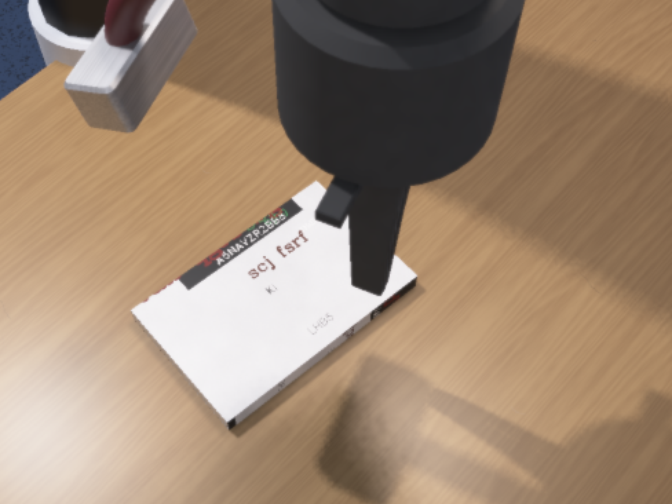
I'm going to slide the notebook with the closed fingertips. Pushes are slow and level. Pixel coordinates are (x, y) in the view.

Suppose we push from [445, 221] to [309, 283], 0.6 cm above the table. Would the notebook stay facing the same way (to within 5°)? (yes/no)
yes

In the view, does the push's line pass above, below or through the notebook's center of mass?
Through it

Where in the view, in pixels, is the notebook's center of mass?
[275, 298]
